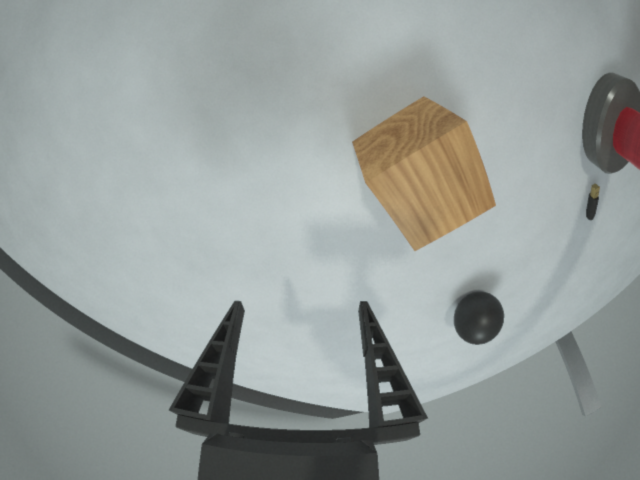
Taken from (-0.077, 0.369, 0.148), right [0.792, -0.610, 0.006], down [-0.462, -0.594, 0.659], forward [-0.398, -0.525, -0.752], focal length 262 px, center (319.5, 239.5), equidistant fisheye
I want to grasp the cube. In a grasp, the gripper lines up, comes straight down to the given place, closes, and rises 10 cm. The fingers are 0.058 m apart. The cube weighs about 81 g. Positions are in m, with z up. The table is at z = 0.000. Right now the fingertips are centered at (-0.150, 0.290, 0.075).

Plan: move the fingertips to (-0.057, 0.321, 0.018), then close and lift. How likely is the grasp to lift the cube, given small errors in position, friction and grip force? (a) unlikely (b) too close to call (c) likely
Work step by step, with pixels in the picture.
Open fingertips: (351, 104) and (458, 115)
Their height above the table: 0.018 m
Way in: clear.
The fingers overlap it by 0.033 m from their tips.
They meet a corner or a slope.
That's too steep for friction to hold.
Answer: a

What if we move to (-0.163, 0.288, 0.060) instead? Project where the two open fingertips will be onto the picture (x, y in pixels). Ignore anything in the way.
(236, 293) and (338, 294)

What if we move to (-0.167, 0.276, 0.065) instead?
(246, 312) and (345, 313)
